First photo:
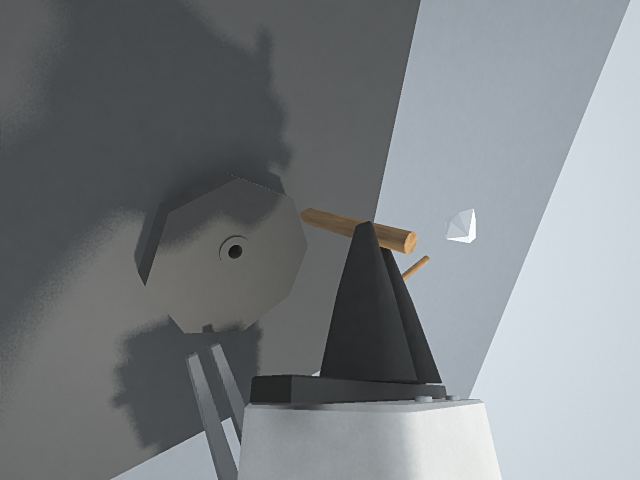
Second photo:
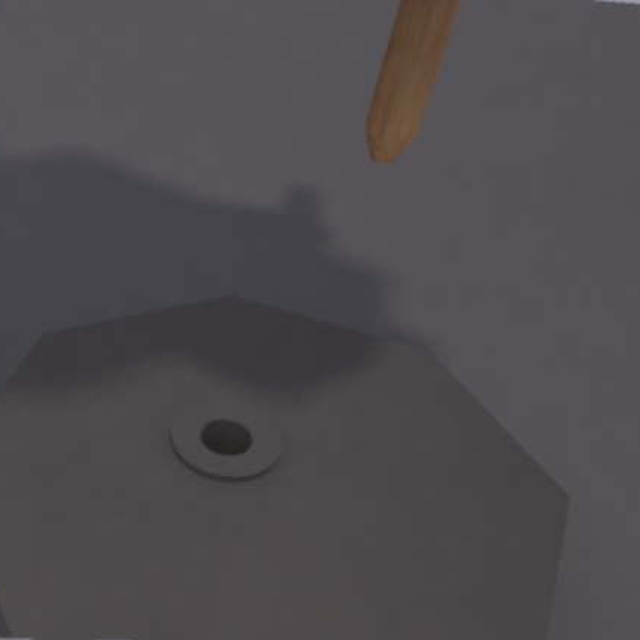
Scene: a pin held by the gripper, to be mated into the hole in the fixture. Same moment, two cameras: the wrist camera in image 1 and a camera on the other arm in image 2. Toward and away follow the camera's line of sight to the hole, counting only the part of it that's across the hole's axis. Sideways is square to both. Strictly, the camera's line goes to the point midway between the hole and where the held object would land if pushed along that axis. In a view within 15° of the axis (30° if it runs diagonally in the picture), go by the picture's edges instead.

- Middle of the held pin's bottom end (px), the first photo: (303, 214)
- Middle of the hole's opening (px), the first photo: (235, 251)
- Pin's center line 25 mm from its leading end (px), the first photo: (331, 222)
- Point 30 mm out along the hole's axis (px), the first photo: (255, 268)
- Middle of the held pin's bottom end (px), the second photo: (382, 159)
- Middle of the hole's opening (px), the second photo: (226, 437)
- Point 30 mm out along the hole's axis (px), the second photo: (253, 317)
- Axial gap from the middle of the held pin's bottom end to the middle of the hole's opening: 42.4 mm
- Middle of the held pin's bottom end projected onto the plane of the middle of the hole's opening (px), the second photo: (329, 334)
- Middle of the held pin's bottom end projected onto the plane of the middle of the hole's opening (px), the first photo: (267, 198)
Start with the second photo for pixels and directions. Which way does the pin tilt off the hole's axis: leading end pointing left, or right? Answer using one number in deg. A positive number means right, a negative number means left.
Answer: 0
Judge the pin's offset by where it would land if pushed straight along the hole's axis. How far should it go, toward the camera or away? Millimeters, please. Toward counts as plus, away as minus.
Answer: +41.3 mm
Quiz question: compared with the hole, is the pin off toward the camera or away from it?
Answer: Away from it
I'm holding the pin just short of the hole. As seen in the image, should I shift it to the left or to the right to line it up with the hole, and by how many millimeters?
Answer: To the left, 15.4 mm
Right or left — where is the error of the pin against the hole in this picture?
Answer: Right
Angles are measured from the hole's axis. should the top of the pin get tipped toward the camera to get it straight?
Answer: yes
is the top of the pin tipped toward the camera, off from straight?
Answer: no
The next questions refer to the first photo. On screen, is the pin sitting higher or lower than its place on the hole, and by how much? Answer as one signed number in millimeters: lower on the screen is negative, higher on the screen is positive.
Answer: +44.1 mm
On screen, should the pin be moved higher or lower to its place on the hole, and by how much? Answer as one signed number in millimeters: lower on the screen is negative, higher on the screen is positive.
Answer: -44.1 mm
